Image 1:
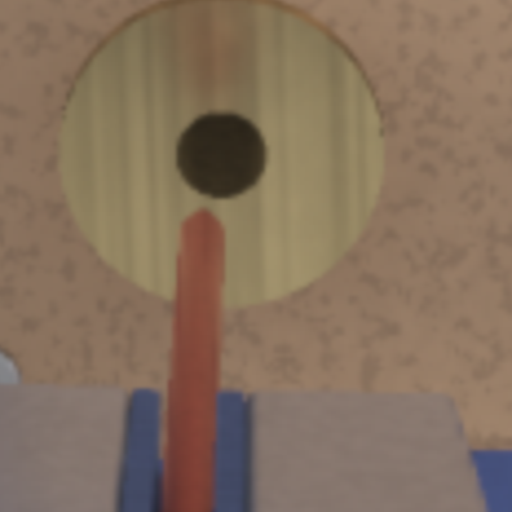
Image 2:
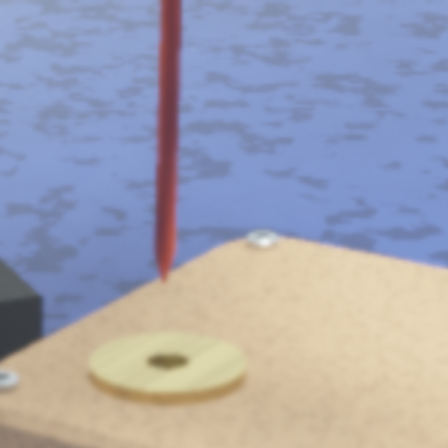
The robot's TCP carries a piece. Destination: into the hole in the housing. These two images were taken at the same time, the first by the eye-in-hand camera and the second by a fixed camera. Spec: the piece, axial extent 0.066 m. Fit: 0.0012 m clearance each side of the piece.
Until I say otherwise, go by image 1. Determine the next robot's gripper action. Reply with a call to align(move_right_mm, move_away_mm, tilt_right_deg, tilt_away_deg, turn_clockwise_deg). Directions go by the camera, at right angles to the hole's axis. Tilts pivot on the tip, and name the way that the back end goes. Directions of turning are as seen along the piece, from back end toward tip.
align(0.8, 0.0, 0, 0, 0)
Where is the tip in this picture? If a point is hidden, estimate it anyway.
(203,210)
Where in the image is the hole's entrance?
(221,155)
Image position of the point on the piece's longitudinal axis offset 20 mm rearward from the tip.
(195,363)
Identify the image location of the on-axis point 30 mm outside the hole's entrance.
(213,378)
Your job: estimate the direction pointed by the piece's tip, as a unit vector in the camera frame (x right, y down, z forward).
[0.02, -0.25, 0.97]
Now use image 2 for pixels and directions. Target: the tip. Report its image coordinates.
(163,283)
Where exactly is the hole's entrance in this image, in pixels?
(167,361)
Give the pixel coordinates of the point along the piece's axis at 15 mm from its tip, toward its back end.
(167,144)
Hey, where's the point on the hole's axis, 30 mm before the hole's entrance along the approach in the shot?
(175,83)
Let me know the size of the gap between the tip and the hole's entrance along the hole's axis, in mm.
8.6
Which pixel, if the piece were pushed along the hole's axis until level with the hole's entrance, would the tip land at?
(161,359)
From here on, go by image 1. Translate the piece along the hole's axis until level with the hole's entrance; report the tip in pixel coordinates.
(206,154)
